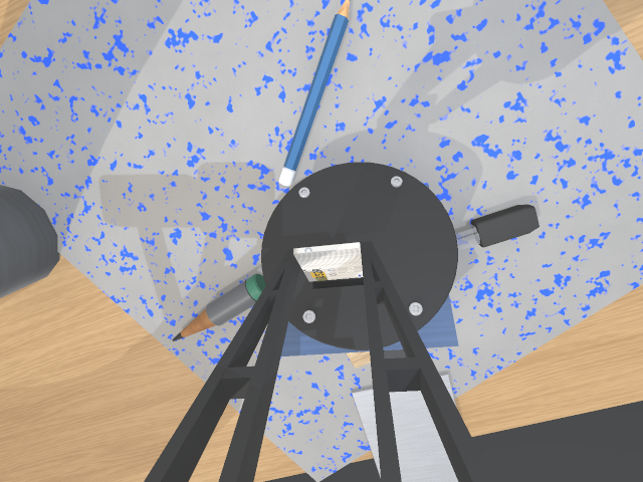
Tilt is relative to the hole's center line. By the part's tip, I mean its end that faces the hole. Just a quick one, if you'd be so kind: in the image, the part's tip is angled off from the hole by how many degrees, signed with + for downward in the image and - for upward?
+6°
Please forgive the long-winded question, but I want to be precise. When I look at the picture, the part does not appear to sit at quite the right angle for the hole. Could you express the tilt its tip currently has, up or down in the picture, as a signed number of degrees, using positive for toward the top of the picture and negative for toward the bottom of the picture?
-6°
